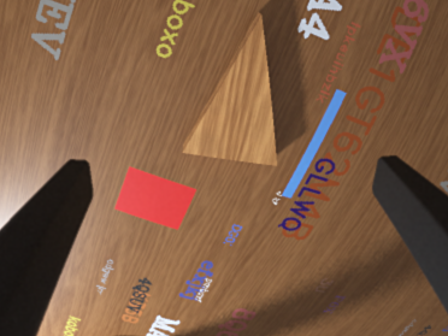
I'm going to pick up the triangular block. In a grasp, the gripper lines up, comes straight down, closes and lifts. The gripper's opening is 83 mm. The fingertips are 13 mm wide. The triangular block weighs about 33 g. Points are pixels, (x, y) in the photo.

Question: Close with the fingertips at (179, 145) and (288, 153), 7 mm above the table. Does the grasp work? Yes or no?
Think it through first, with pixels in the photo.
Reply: Way in: clear.
The fingers overlap it by 8 mm from their tips.
Width at the pads: 70 mm
Once gripped, the pads press on it head-on.
Weight: about 33 g
Center of mass: (239, 111), 32 mm horizontally from the middle of where it's gripped
The pads can hold that.
Answer: Yes
